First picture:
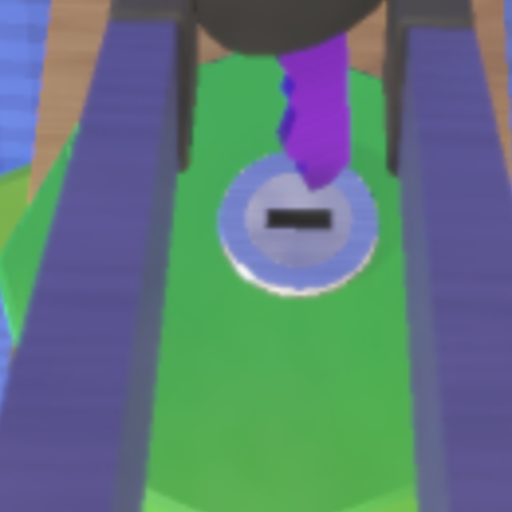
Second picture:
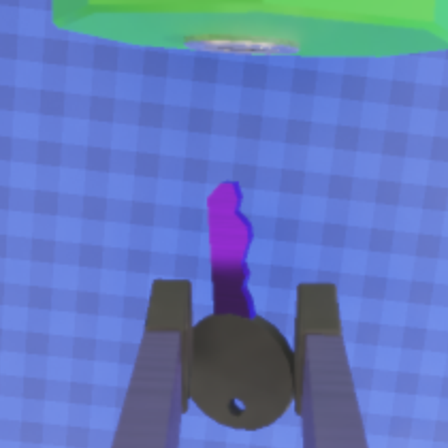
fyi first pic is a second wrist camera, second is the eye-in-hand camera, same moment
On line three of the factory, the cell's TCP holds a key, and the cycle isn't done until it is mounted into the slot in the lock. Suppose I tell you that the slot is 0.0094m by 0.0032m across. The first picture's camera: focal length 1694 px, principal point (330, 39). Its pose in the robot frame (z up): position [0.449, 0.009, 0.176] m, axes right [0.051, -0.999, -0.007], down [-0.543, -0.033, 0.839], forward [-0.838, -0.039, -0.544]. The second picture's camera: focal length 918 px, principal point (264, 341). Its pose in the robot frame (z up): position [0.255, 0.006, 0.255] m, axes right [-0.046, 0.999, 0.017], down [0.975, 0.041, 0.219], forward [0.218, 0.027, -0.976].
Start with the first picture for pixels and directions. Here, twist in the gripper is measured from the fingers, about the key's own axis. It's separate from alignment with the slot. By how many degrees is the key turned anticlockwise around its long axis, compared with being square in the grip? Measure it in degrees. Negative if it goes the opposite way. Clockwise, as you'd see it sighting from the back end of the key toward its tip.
25
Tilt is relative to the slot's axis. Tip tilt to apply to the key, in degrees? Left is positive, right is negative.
+5°
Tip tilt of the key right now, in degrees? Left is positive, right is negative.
-5°
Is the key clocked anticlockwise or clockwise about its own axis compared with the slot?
anticlockwise
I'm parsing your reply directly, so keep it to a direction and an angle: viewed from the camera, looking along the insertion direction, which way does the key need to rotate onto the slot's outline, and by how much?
clockwise 25°
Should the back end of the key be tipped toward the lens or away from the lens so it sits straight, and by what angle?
Toward the lens, 9°
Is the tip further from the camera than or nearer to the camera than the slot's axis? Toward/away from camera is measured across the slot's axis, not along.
nearer
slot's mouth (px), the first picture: (299, 219)
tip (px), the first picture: (315, 181)
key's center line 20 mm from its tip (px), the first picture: (309, 75)
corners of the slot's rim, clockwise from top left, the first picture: (265, 207), (332, 209), (332, 230), (264, 228)
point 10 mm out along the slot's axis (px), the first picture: (301, 185)
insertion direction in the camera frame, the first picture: [-0.05, 0.54, 0.84]
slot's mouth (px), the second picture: (241, 49)
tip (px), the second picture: (229, 182)
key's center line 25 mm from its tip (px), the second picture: (235, 305)
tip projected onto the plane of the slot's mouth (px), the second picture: (234, 45)
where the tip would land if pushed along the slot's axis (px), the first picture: (307, 268)
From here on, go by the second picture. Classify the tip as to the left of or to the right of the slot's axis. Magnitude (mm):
left, 1 mm
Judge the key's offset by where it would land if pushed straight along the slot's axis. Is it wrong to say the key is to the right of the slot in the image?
Yes
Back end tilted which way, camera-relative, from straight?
Away from the camera.
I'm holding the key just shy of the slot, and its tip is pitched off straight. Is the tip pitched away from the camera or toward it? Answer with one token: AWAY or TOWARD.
TOWARD
